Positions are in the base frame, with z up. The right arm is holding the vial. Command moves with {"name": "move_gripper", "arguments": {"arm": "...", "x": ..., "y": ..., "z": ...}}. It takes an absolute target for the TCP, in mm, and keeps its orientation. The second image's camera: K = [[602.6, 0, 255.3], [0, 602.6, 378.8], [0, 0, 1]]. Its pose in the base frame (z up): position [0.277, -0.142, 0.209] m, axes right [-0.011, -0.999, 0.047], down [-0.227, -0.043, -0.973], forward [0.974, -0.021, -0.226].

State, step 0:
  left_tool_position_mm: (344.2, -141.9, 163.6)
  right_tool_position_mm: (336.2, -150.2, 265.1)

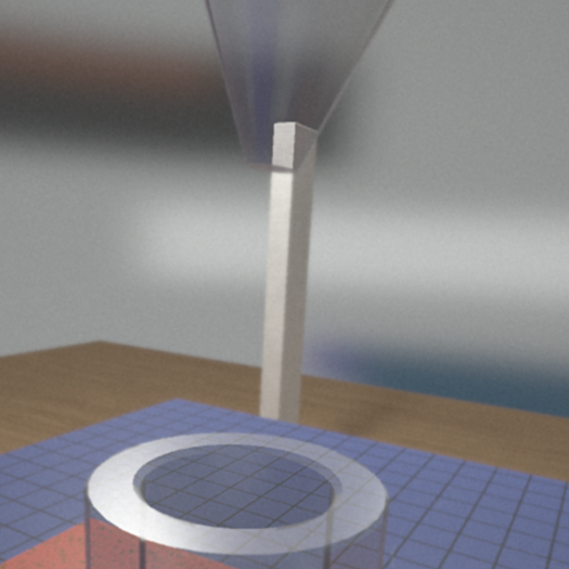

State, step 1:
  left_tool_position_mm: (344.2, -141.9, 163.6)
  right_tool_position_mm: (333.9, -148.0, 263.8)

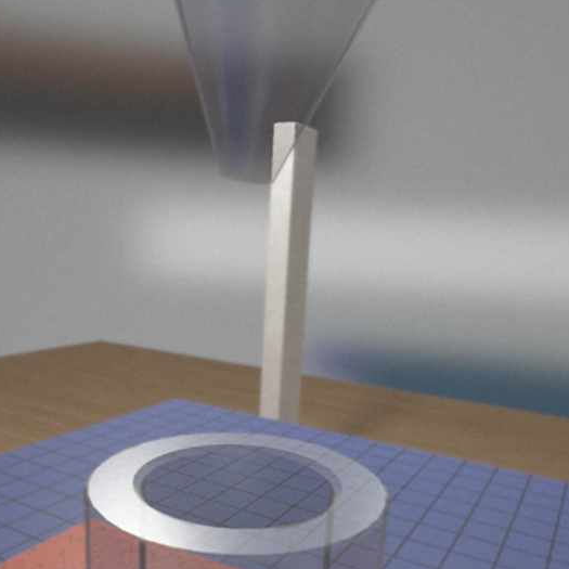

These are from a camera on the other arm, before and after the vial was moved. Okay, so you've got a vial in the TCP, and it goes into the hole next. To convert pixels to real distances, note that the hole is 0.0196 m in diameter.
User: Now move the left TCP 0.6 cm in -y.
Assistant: {"name": "move_gripper", "arguments": {"arm": "left", "x": 344.2, "y": -147.9, "z": 163.6}}
